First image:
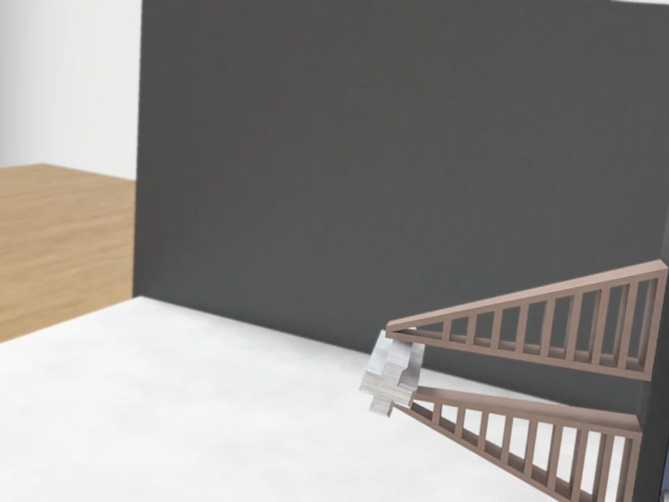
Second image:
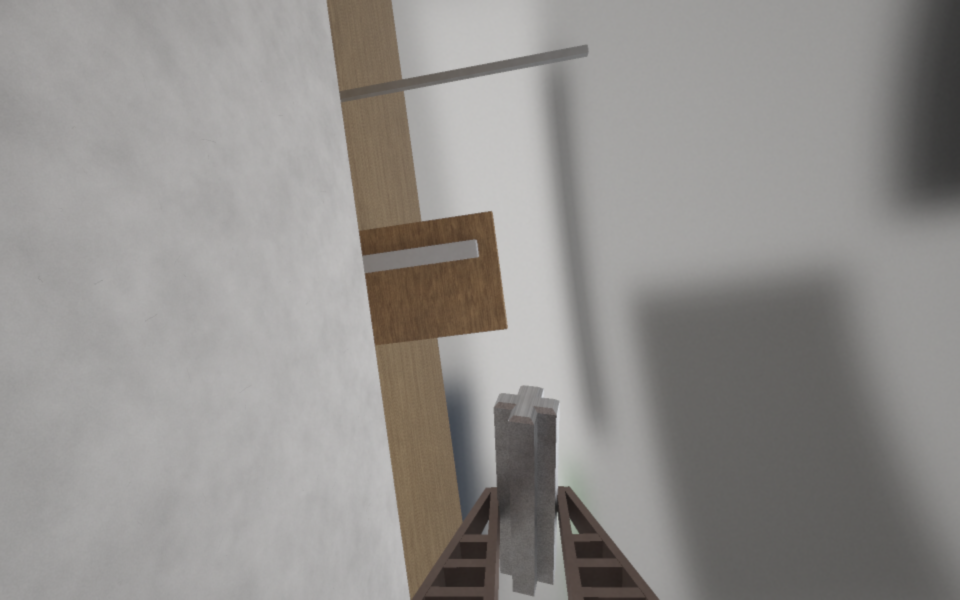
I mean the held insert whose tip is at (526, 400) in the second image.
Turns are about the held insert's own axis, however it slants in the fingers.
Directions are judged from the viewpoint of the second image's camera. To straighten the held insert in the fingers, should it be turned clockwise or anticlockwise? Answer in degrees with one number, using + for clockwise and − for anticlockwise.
-12

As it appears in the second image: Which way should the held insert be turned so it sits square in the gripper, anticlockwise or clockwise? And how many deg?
anticlockwise, 12°

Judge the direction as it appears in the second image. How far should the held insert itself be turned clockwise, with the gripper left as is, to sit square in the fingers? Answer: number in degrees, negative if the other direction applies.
-12
